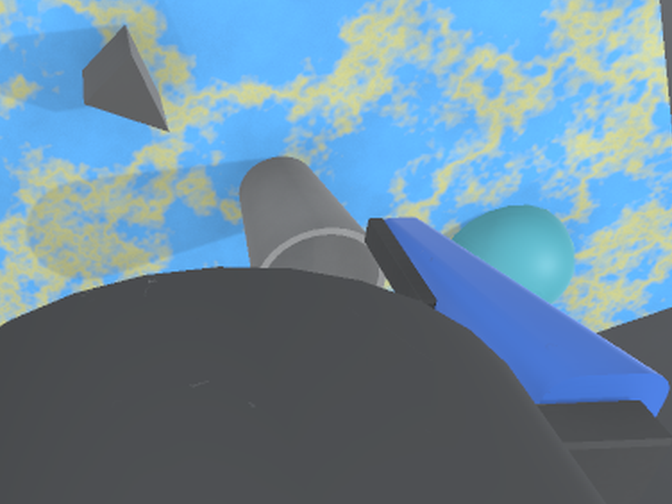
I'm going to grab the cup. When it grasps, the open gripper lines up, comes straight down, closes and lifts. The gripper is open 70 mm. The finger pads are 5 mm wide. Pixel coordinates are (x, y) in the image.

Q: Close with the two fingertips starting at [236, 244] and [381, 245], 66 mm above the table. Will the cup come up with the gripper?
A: Yes.
